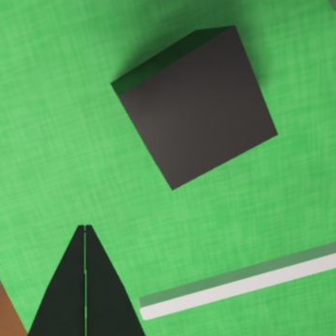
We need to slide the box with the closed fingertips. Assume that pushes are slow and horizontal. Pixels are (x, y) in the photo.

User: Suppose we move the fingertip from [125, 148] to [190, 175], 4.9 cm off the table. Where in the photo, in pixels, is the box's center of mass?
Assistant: [184, 106]

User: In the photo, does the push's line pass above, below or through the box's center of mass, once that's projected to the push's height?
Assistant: Below it

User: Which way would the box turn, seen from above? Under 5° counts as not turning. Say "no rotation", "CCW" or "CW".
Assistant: CCW
